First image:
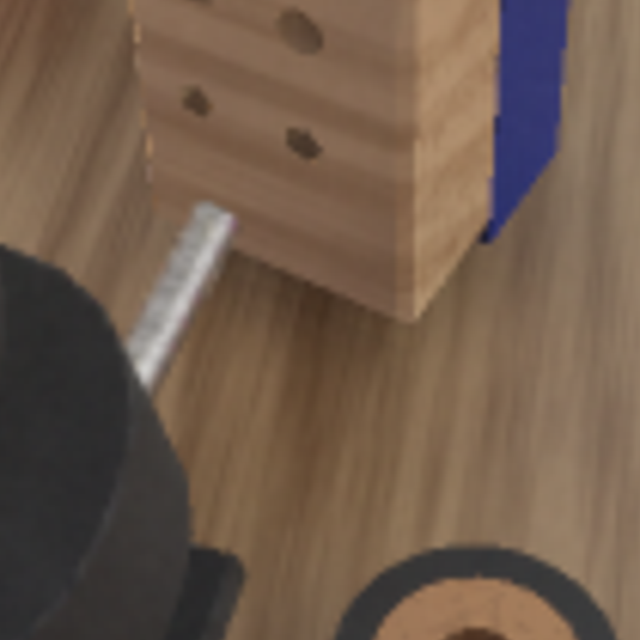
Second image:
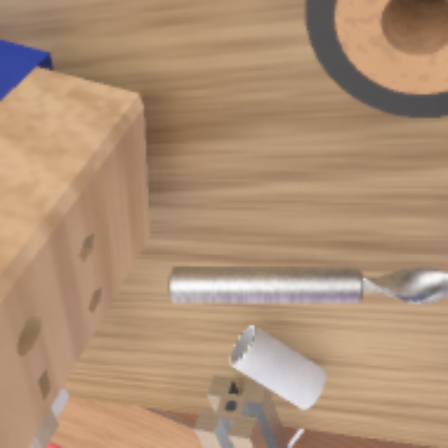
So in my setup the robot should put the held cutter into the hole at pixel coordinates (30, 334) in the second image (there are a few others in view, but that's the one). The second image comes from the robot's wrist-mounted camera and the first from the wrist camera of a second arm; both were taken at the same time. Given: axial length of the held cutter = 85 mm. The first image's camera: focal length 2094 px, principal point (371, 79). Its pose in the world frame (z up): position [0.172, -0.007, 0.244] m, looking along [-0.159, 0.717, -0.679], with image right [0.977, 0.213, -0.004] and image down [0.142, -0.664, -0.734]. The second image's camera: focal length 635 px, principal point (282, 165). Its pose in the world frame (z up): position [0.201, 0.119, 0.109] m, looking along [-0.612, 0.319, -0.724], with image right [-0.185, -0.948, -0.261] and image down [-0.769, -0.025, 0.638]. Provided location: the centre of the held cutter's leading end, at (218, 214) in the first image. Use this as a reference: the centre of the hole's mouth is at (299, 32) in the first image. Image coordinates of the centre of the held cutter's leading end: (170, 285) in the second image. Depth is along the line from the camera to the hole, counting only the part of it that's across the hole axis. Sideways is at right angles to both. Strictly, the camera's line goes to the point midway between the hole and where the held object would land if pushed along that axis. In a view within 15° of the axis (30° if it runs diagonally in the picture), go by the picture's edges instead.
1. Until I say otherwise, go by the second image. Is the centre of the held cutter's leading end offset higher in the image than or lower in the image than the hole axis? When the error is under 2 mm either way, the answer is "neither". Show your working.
Leading end at (170, 285), hole at (30, 334)
Gap along the axis ≈ 18.5 mm
Pushed straight in, it lands at (84, 259)
Its miss has a component of 87.1 px up in the image
Scale that way ≈ 5.49 px/mm
Offset = 87.1 / 5.49 = 15.9 mm
So: Higher
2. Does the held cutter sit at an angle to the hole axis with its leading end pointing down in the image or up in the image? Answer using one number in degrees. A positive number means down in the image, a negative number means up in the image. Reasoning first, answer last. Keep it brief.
Leading end at (170, 285)
50 mm back along its center line: (419, 285)
If it were straight, that would be at (416, 358)
The difference has a component of 72.6 px up in the image
At about 5.17 px/mm, that's 72.6 / 5.17 = 14.0 mm
Its rear end leans asin(14.0 / 50) = 16° that way, so its leading end points down in the image
So: +16
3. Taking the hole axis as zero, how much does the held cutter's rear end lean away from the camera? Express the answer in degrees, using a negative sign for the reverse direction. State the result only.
+3
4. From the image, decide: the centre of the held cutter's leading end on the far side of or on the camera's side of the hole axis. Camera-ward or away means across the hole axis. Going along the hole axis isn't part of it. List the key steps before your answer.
The second image: leading end at (170, 285), hole at (30, 334)
The first image: leading end at (218, 214), hole at (299, 32)
Let g be the gap along the axis, d the offset away from the second image's camera, and s the offset downward in the second image
s ≈ -15.9 mm
In the second image it looks 21.2 mm out along the axis: 0.92 g + 0.39 d + 0.03 s = 21.2
In the first image it looks 8.4 mm across the axis (right is positive): -0.48 d - 0.88 s = 8.4
Solving: g = 18.6 mm, d = 11.7 mm
So: Far side
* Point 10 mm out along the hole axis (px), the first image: (259, 76)
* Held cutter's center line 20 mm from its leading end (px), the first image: (153, 340)
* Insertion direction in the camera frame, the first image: [0.50, -0.59, 0.64]
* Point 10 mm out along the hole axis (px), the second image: (81, 350)
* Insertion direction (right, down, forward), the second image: [-0.96, -0.26, 0.12]
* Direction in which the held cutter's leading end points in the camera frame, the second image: [-1.00, 0.00, -0.02]
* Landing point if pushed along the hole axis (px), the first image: (290, 131)
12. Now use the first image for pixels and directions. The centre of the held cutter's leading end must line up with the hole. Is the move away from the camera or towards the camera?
Towards
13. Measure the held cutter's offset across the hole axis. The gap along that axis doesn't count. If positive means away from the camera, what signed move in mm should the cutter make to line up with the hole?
-18.0 mm
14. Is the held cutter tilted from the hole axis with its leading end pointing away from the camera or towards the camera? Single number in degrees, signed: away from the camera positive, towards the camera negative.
-11
